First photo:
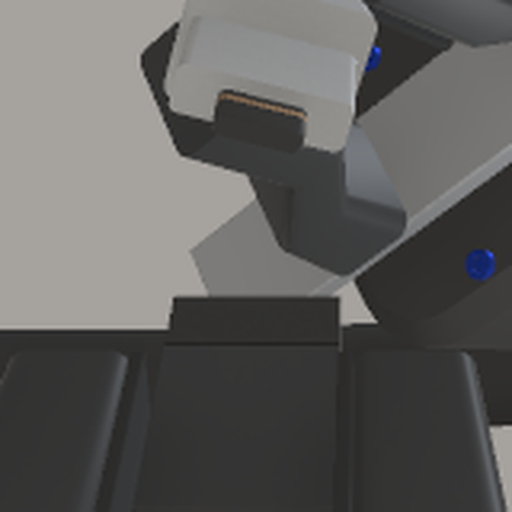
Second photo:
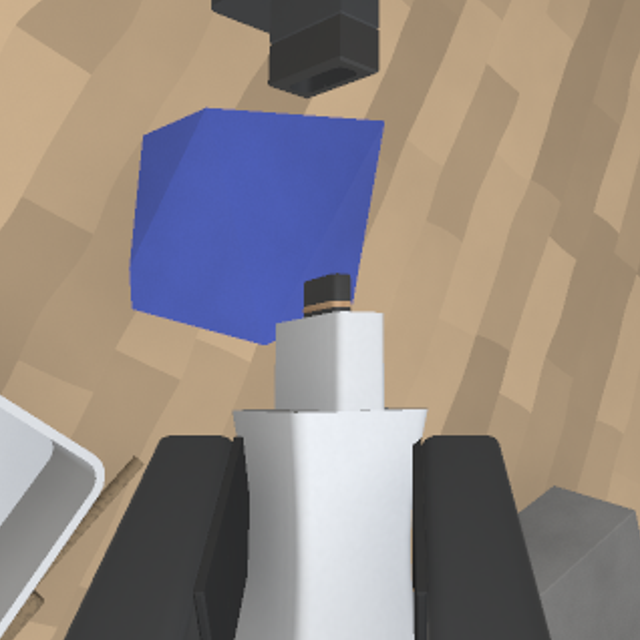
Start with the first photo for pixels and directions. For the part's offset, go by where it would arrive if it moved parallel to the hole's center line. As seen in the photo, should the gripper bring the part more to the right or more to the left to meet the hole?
It should bring it more to the right.

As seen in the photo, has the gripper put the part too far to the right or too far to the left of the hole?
It has put it too far to the left.

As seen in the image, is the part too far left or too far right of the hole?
Too far left

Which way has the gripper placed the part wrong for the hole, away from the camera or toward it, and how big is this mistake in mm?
Toward the camera, 2.8 mm.

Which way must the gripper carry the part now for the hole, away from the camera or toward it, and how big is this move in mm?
Away from the camera, 2.8 mm.

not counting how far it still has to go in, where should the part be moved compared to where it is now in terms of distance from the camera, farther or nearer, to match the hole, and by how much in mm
farther, 2.8 mm
